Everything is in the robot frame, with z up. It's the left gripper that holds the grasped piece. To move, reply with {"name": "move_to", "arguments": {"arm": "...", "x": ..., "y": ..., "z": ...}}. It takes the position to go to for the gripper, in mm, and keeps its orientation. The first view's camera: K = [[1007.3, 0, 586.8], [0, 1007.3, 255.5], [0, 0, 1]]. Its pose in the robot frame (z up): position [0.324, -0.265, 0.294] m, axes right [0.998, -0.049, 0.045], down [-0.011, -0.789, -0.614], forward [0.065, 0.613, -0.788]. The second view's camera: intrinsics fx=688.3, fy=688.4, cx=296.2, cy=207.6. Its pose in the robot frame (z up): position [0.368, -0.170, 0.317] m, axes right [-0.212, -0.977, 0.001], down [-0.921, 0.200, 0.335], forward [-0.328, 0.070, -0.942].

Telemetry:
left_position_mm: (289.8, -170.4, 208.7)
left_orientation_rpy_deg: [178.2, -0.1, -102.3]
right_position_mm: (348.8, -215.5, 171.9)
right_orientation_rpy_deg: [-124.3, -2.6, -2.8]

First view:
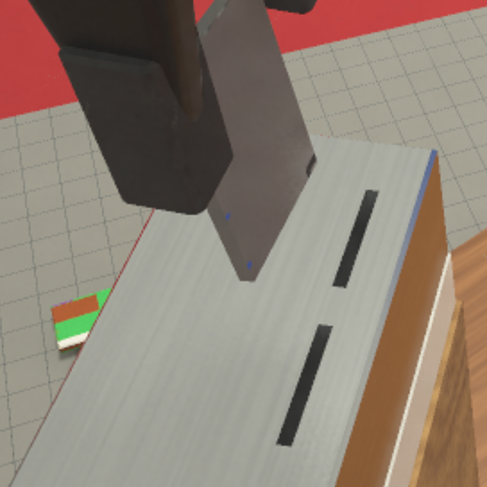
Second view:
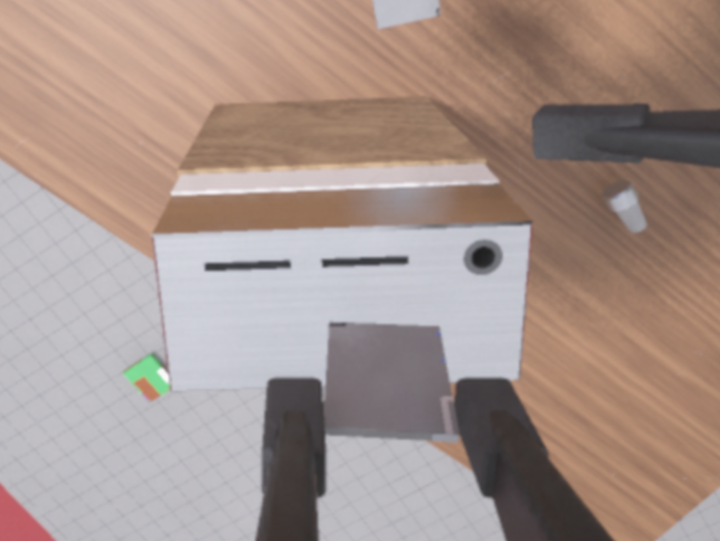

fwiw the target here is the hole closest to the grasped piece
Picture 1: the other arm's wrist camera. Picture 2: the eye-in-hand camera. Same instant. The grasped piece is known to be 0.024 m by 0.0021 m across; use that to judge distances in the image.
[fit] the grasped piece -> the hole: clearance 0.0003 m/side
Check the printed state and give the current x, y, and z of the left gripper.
(289.8, -170.4, 208.7)
